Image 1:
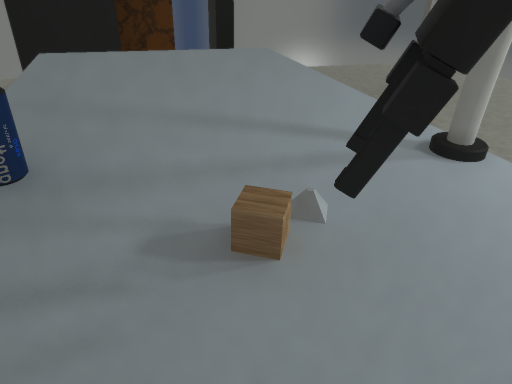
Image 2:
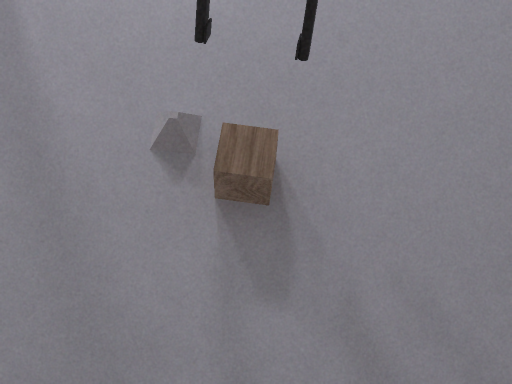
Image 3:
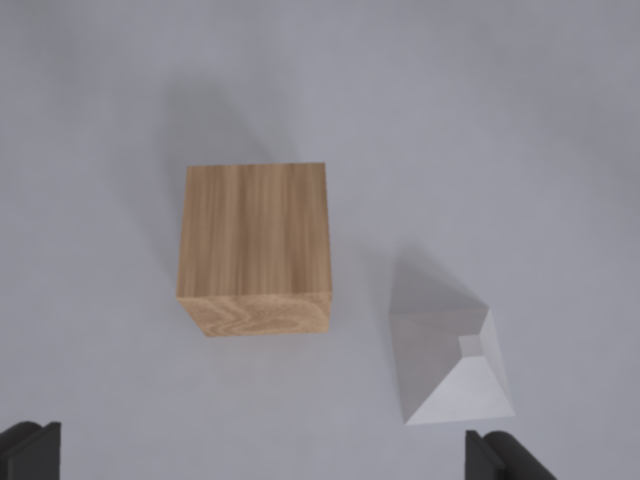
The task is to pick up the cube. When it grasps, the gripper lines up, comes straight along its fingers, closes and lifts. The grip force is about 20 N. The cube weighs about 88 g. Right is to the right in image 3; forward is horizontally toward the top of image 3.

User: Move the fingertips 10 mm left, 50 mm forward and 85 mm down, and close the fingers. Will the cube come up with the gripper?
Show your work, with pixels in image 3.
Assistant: Open fingertips: [162, 336] and [365, 340]
Their height above the table: 14 mm
Way in: clear.
The fingers overlap it by 14 mm from their tips.
Width at the pads: 52 mm
Once gripped, the pads press on it head-on.
Weight: about 88 g
Center of mass: [262, 254]
The pads can hold that.
Answer: Yes.

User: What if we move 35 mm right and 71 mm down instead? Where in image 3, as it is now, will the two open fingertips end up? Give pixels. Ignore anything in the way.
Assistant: [263, 473] and [506, 477]

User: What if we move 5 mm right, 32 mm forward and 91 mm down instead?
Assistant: [197, 383] and [401, 388]
